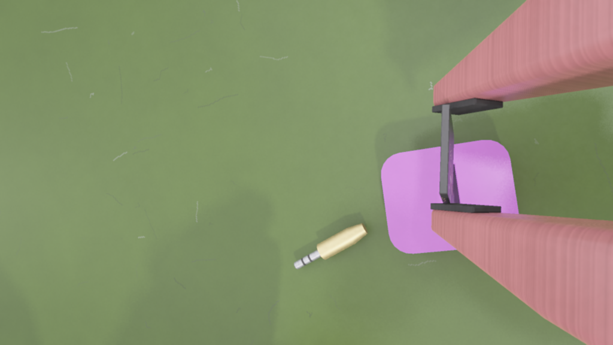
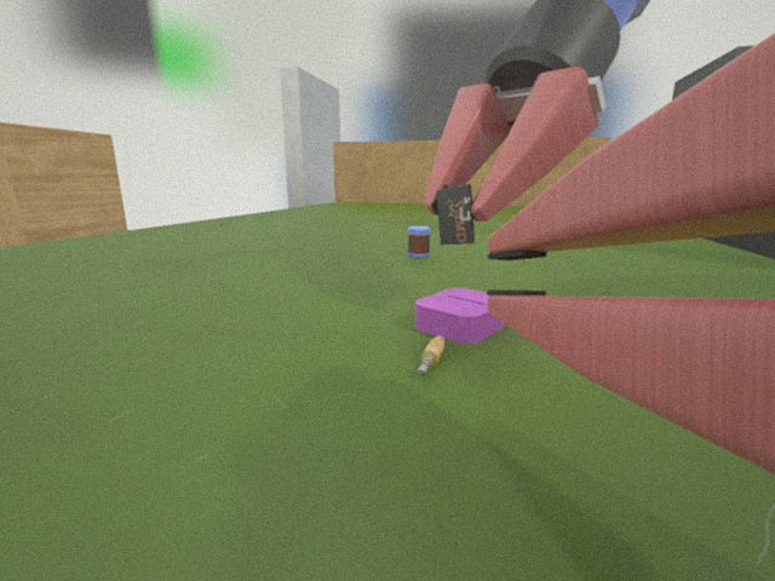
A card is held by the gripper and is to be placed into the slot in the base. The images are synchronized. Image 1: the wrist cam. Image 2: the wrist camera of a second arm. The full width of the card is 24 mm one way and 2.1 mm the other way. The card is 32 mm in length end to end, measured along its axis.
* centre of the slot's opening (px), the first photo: (454, 196)
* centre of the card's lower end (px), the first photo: (449, 172)
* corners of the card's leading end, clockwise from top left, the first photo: (447, 136), (454, 136), (452, 209), (445, 209)
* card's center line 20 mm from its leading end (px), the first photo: (446, 158)
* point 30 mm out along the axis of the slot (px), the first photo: (452, 196)
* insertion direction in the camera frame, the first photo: [0.31, 0.04, 0.95]
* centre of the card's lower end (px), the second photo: (457, 244)
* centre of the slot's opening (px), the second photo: (465, 299)
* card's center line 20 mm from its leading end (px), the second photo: (454, 208)
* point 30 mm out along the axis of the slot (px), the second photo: (468, 248)
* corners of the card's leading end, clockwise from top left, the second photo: (440, 244), (442, 244), (475, 243), (472, 243)
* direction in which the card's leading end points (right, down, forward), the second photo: [0.10, 0.98, 0.16]
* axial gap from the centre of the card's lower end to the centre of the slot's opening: 32 mm
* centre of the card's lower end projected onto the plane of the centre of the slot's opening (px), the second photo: (454, 296)
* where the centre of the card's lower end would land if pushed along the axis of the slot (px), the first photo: (452, 176)
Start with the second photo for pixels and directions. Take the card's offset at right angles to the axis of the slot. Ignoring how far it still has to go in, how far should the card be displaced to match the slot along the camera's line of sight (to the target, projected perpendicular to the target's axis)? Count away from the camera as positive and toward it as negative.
-4 mm
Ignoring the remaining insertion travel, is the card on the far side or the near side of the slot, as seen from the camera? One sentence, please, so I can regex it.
It is on the far side.
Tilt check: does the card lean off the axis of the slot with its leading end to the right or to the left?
right
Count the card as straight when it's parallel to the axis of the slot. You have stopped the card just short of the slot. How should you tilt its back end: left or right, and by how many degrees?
Right, 7°
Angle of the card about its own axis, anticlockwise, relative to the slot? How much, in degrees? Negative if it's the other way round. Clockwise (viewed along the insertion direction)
-9
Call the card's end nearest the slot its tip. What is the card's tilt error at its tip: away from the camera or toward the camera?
The tip is off by 5° toward the camera.
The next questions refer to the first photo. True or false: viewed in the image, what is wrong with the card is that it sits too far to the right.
False
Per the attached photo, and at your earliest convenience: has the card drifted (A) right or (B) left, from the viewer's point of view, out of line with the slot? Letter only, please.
B
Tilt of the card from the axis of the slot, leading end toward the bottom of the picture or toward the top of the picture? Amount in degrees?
9° down
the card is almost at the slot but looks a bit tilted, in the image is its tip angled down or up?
its tip is angled down.
